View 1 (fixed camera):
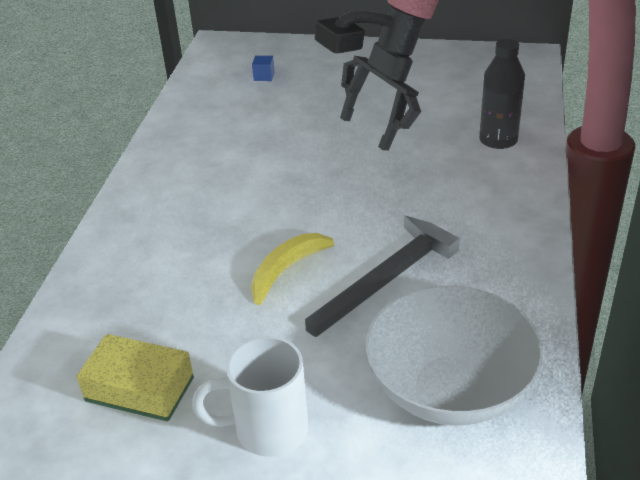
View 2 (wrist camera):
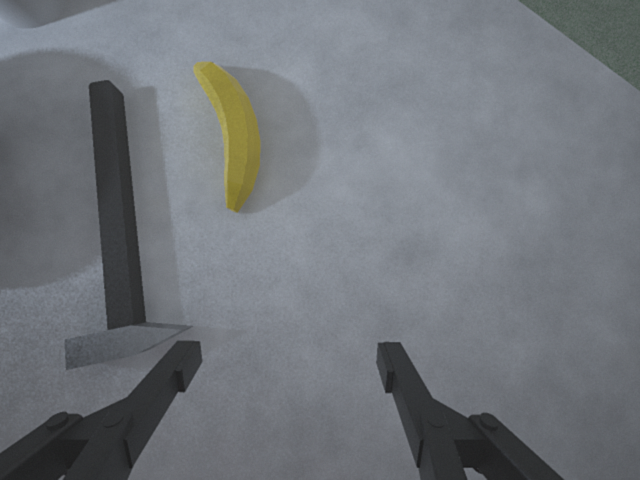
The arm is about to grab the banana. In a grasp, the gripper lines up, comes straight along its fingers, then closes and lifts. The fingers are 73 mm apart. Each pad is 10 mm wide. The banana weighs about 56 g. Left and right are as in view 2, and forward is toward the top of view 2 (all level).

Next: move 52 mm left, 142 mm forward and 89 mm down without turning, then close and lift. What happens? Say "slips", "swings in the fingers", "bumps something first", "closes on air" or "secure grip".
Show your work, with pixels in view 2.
Open fingertips: (193, 143) and (283, 145)
Their height above the table: 9 mm
Way in: clear.
The fingers overlap it by 19 mm from their tips.
Width at the pads: 29 mm
Once gripped, the pads press on it about 5° from head-on.
Weight: about 56 g
Center of mass: (232, 125)
The pads can hold that.
Answer: secure grip

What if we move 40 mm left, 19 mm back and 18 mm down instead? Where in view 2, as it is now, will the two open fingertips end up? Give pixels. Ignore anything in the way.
(127, 385) and (284, 386)

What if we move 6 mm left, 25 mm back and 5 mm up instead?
(176, 422) and (367, 422)
